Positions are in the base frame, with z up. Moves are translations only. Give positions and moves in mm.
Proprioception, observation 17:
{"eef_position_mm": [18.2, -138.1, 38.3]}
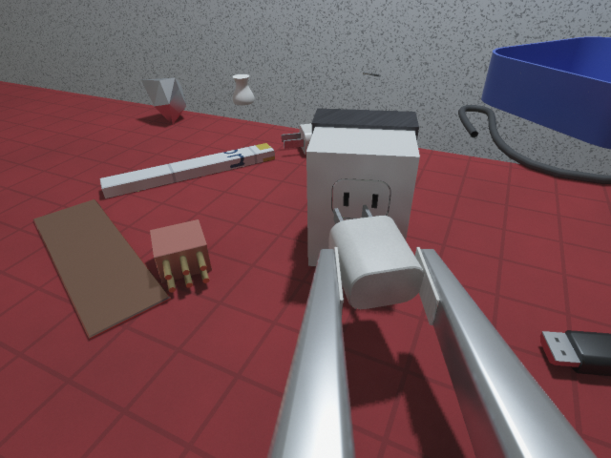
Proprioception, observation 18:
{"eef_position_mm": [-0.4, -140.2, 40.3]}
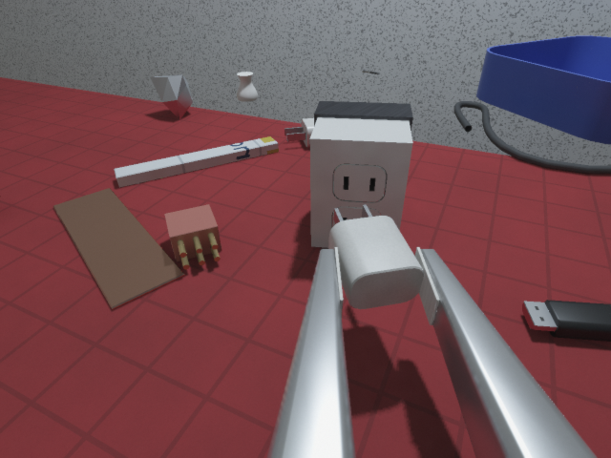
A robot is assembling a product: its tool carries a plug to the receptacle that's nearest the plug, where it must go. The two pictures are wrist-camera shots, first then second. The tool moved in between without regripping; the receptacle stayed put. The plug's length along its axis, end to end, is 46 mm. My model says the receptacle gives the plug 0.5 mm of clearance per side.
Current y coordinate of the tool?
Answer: -140.2 mm
